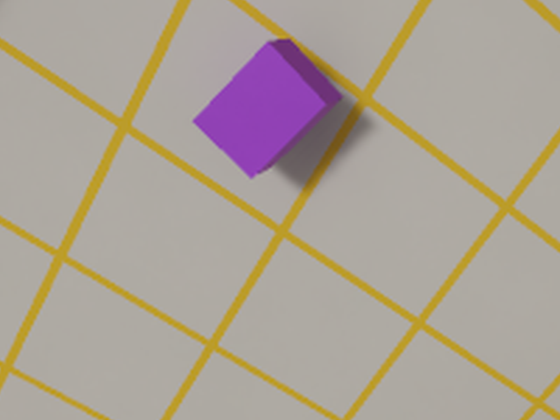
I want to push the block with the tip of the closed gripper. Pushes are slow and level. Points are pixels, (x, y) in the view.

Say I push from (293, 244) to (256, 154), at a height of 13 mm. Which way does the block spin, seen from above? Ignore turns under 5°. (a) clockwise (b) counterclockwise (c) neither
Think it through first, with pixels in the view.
In the view, it goes mostly up.
The center of mass is at (270, 108). Projected to the push's height, it's at (264, 110).
The push's line passes left of the center of mass.
Pushing up, left of the center of mass, turns it clockwise.
Answer: a
